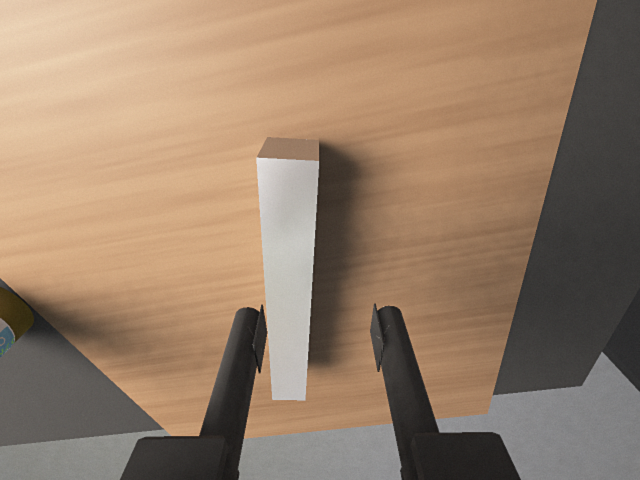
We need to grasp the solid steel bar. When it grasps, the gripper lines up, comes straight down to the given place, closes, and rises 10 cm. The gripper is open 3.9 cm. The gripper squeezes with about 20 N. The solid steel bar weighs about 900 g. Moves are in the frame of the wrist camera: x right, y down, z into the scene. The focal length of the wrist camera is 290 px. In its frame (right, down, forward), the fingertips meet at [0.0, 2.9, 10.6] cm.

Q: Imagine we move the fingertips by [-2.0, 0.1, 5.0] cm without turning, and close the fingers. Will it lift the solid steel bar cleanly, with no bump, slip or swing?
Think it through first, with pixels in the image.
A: Open fingertips: [244, 295] and [317, 295]
Their height above the table: 2.2 cm
Way in: clear.
The fingers overlap it by 0.7 cm from their tips.
Width at the pads: 2.3 cm
Once gripped, the pads press on it head-on.
Weight: about 900 g
Center of mass: [290, 297], 1.0 cm horizontally from the middle of where it's gripped
The pads can hold that.
Answer: Yes

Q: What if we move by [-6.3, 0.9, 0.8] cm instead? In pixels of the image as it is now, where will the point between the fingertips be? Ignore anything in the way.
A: [158, 334]

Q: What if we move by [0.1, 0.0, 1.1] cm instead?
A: [320, 310]

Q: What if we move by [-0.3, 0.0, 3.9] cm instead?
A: [313, 297]

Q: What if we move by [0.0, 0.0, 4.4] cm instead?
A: [319, 295]

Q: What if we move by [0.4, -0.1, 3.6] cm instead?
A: [327, 296]

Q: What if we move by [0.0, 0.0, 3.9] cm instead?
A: [319, 297]

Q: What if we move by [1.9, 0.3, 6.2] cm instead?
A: [351, 294]
